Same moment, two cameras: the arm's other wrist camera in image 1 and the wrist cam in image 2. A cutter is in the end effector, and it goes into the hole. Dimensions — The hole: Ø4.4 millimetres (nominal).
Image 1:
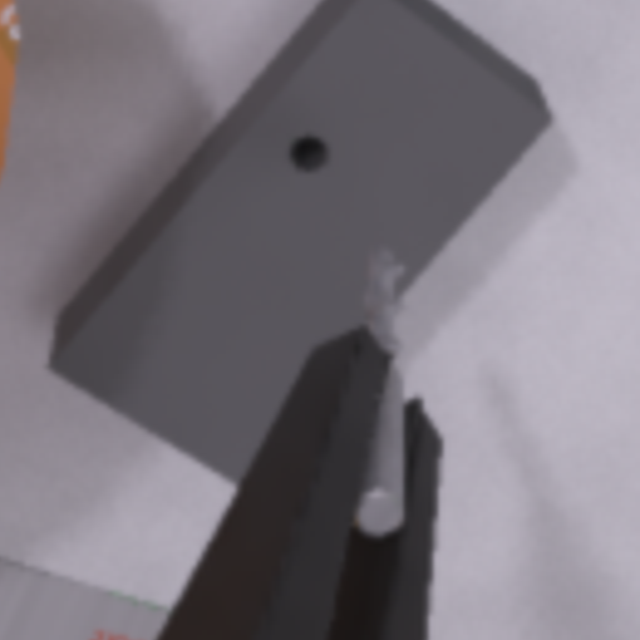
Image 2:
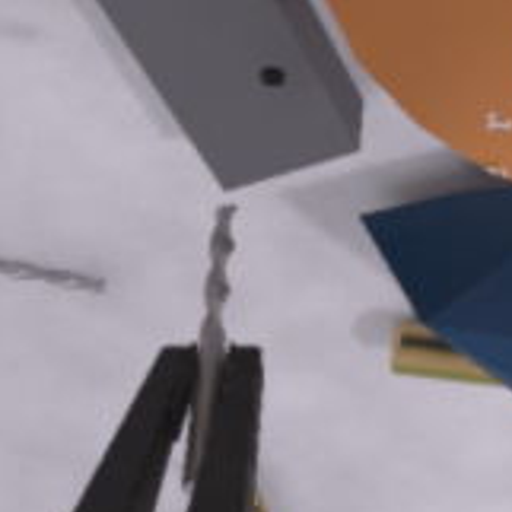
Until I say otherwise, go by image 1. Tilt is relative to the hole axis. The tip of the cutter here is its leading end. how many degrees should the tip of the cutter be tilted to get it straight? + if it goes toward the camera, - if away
+2°

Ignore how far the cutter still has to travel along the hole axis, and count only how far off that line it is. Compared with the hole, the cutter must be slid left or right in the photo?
Left

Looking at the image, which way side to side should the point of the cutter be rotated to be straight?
Left

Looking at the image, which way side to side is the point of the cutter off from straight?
Right

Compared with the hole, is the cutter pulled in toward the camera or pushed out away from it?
Pushed out
